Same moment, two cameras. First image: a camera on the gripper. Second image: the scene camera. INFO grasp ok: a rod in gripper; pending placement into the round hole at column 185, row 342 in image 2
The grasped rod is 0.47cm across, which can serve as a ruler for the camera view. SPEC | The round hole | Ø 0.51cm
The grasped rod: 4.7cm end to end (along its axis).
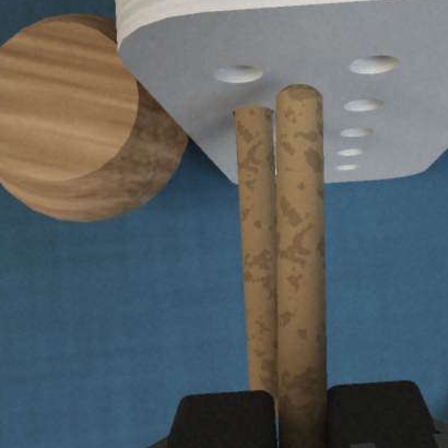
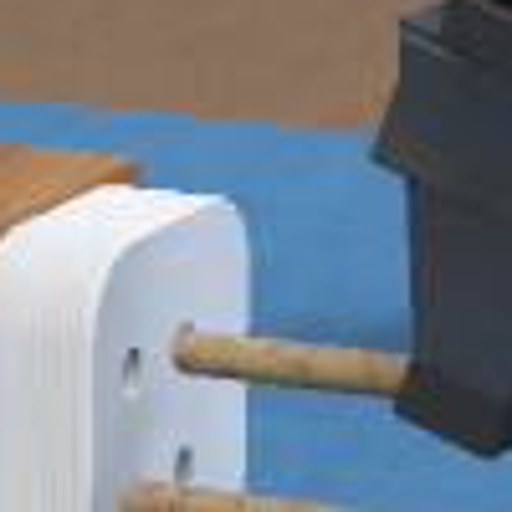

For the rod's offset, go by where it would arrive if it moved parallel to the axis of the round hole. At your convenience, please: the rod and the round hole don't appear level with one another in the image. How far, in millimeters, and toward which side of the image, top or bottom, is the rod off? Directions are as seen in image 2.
Toward the bottom, 1.0 mm

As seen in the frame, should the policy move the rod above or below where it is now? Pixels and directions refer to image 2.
Above

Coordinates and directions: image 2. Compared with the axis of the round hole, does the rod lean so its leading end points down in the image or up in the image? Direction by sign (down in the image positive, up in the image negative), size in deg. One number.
1

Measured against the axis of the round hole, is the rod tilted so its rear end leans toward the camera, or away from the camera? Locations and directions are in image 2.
toward

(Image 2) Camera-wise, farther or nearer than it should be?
Nearer

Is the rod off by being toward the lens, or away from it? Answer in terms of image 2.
Toward the lens, 7.7 mm.
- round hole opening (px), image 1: [373, 65]
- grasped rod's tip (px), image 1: [299, 89]
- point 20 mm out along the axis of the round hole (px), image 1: [387, 261]
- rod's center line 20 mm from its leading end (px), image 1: [301, 290]
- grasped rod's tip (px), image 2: [177, 351]
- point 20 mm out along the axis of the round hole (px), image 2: [359, 364]
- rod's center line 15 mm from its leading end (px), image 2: [305, 365]
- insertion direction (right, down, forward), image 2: [-0.90, -0.08, 0.43]
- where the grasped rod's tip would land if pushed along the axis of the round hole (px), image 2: [156, 348]
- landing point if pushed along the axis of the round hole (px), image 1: [297, 66]
